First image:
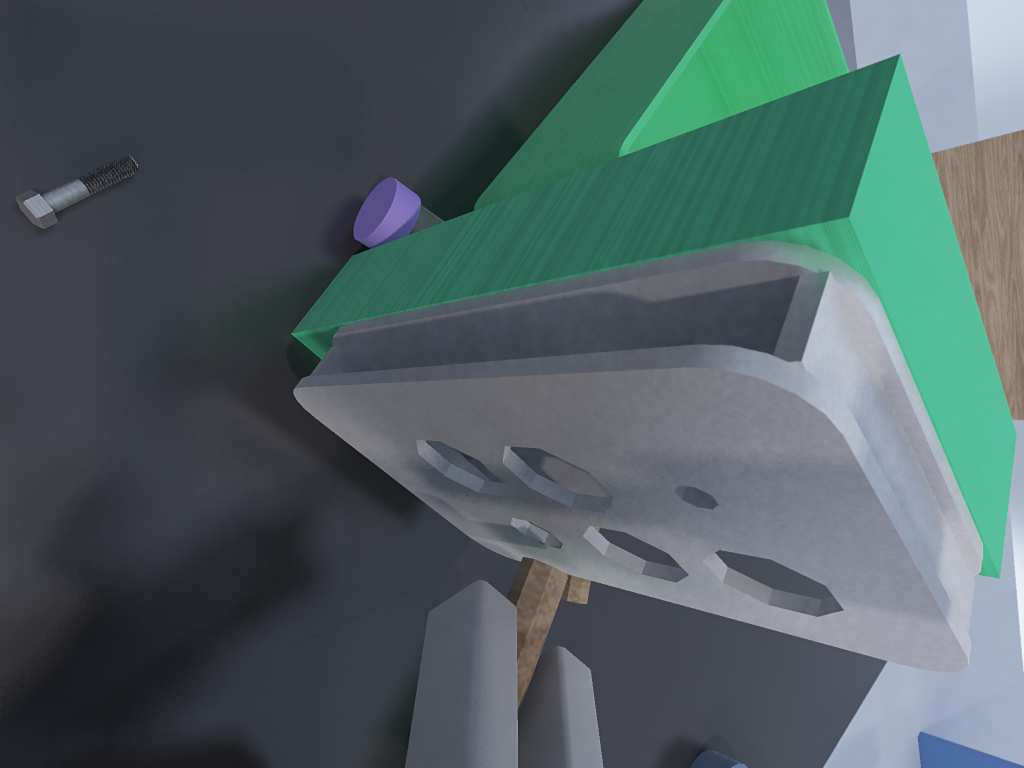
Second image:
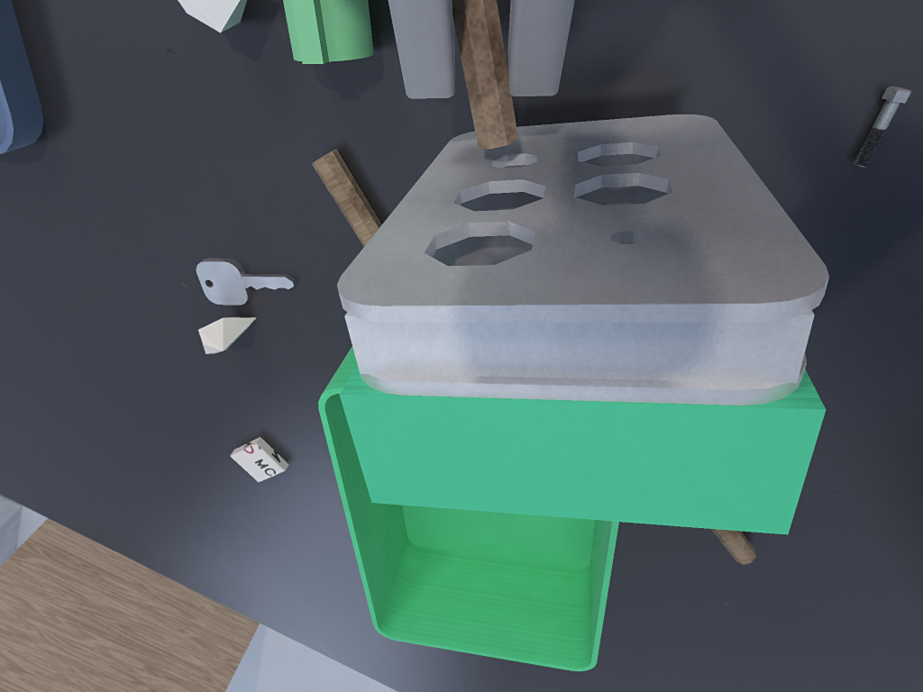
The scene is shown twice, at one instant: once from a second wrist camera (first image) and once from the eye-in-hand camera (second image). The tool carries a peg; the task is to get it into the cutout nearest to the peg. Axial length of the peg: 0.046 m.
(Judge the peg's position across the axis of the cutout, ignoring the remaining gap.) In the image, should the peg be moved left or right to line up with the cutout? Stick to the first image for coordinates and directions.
Left

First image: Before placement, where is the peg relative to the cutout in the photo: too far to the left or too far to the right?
It's too far to the right.

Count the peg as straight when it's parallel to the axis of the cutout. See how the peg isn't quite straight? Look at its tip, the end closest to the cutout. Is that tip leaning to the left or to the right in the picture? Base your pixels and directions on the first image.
Left

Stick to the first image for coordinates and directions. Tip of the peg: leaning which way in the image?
Left

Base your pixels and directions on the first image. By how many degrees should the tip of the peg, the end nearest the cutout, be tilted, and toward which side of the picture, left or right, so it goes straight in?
4° to the right

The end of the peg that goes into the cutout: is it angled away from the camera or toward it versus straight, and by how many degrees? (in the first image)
Toward the camera, 4°
